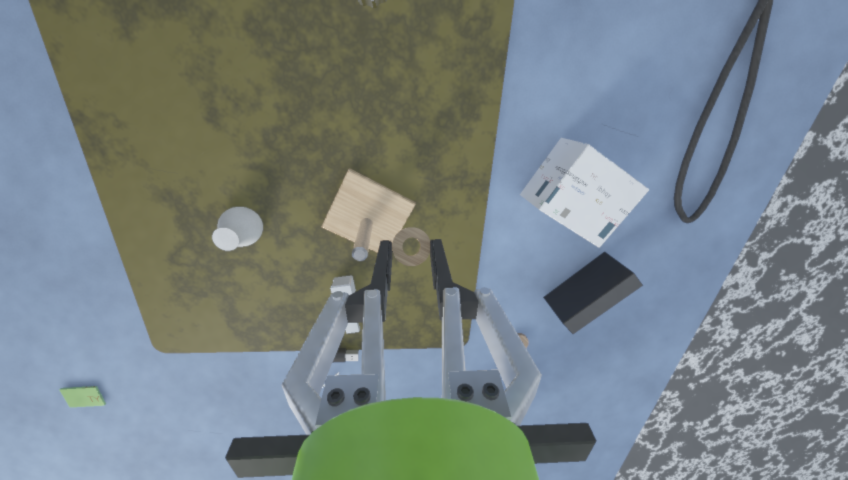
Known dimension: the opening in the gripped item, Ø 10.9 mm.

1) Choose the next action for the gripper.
Swing the gripped item's back end 3° left and 21° away from the camera, pivoting on its leading end. Move the gripped item 30.9 mm left and 15.4 mm away from the camera. Then push it straight on.
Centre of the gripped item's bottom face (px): (410, 246)
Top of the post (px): (359, 254)
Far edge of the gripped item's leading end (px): (409, 265)
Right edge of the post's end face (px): (365, 255)
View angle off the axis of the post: 27°
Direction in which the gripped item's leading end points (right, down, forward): [-0.17, -0.05, 0.98]
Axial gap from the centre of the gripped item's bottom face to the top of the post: 15.5 mm
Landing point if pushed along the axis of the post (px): (409, 236)
